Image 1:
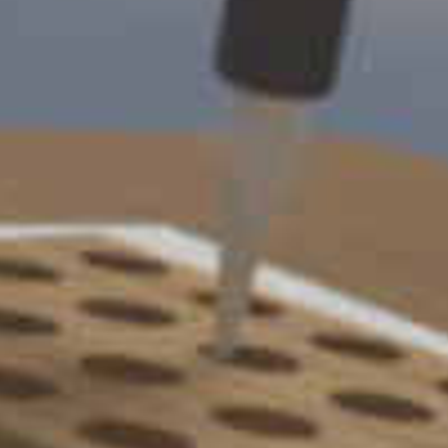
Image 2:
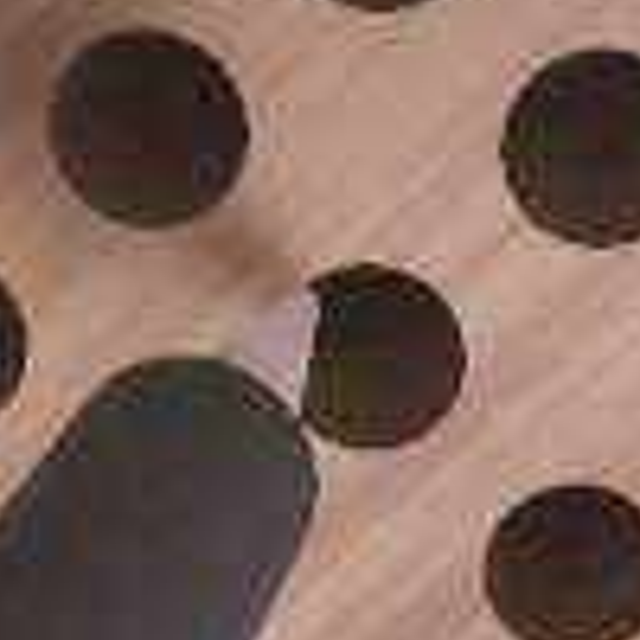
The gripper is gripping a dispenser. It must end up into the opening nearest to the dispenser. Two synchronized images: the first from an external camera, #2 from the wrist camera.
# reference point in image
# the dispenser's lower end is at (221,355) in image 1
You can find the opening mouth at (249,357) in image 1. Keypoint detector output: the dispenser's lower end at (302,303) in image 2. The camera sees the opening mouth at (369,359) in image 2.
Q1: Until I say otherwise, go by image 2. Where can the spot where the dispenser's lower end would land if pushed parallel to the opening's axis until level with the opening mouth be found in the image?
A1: (303,300)
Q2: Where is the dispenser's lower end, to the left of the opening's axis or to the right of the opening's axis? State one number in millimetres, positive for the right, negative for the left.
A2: -5.5
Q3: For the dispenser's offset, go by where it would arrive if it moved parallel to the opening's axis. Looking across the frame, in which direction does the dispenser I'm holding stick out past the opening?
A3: To the left.
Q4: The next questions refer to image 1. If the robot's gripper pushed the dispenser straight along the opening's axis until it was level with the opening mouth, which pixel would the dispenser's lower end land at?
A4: (220,362)
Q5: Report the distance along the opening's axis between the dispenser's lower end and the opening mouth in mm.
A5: 0.9 mm
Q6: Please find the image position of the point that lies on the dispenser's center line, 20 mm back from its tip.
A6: (248,212)
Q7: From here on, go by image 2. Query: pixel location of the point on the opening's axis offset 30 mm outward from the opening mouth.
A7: (351,497)
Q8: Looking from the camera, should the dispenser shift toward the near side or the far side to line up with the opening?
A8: Far side
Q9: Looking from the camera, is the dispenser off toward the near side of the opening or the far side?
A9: Near side
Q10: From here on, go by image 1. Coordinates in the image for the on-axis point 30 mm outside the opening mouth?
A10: (287,138)
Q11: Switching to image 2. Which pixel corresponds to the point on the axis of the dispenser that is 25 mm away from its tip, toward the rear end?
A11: (235,410)
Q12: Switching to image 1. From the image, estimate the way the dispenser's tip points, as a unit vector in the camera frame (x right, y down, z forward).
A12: [-0.18, 0.92, 0.34]
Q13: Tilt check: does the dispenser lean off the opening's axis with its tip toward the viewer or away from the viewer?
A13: Away
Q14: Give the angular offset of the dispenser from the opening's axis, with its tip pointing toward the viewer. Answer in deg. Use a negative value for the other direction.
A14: -7
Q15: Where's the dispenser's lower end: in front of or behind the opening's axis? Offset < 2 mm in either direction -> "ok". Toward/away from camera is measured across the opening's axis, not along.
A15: In front
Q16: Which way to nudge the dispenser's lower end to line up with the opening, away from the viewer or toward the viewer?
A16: Away
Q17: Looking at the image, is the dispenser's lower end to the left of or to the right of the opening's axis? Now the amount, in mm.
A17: Left, 3.8 mm
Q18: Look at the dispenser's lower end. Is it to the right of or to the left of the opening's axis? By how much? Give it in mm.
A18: Left, 3.8 mm
